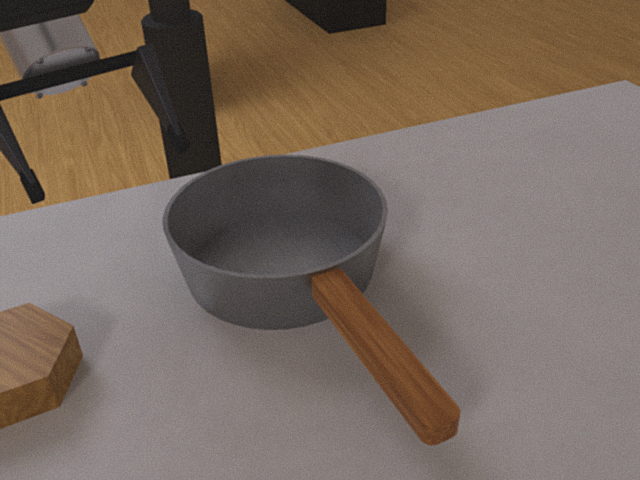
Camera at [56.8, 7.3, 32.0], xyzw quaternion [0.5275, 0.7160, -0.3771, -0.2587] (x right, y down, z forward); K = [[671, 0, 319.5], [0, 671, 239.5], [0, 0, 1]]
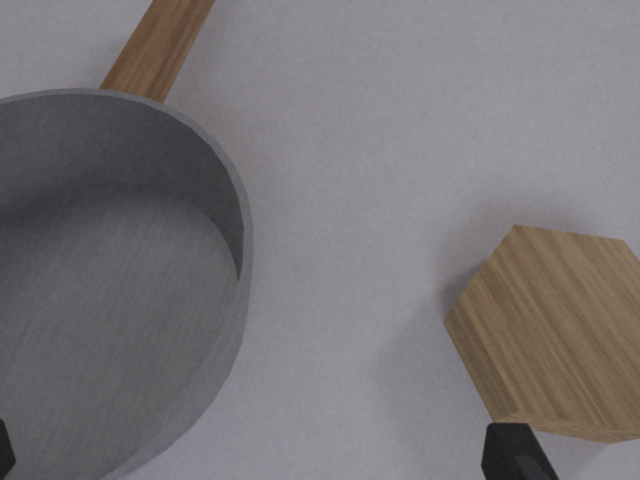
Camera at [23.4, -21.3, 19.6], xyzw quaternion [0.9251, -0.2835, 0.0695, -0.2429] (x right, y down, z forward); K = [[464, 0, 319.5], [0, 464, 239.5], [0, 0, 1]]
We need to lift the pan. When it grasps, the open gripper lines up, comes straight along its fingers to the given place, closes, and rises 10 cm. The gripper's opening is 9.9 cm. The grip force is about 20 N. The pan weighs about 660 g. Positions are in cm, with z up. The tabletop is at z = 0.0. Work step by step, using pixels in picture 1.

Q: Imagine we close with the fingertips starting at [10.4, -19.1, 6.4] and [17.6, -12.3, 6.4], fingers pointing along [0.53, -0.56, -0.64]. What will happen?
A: Open fingertips: [202, 130] and [241, 183]
Their height above the table: 6.4 cm
Way in: clear.
Between the pads: nothing. They close 0.9 cm to the side of it.
Answer: The fingers miss it, and close on air.
